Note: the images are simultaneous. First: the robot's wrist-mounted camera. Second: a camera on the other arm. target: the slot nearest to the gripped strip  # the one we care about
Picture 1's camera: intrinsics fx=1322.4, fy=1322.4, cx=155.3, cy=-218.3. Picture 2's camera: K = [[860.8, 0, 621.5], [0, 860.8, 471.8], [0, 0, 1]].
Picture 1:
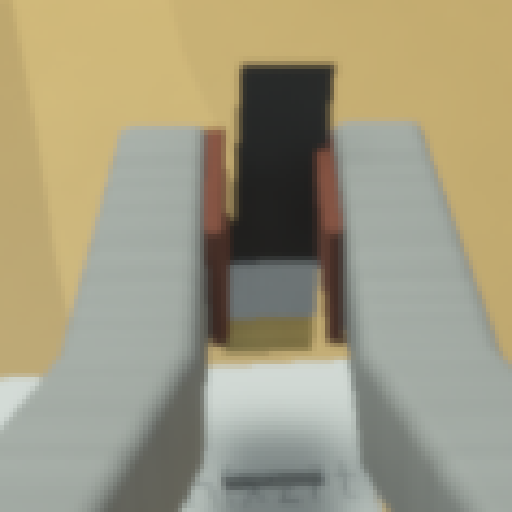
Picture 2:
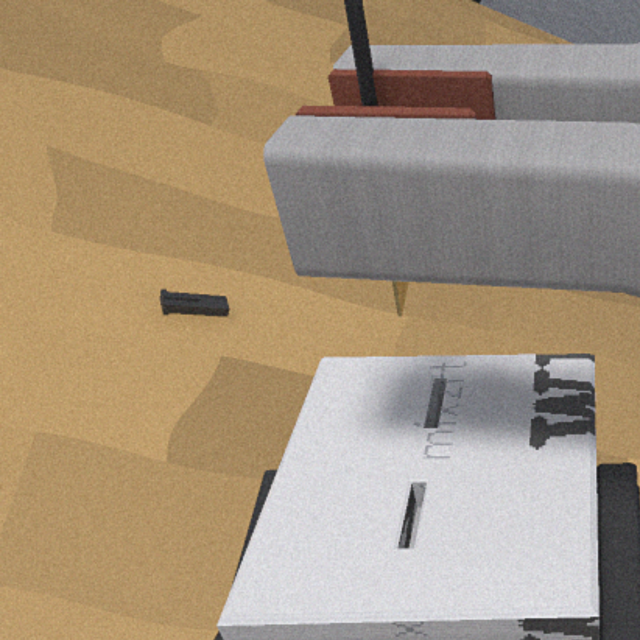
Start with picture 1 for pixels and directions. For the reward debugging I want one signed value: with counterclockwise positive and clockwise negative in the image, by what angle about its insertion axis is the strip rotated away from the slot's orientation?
5°
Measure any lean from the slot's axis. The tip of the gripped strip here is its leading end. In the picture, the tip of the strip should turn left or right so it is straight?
right
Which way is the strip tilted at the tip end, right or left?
Left
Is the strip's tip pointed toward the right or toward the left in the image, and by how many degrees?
Toward the left, 5°
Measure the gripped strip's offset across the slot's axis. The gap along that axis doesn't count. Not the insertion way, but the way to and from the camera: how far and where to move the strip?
2 mm closer to the camera
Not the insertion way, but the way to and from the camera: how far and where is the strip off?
2 mm too far from the camera
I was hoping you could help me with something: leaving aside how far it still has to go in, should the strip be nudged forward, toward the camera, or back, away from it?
forward
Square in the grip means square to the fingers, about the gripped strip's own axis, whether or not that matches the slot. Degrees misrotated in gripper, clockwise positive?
-8°
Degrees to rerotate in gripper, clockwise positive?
+8°
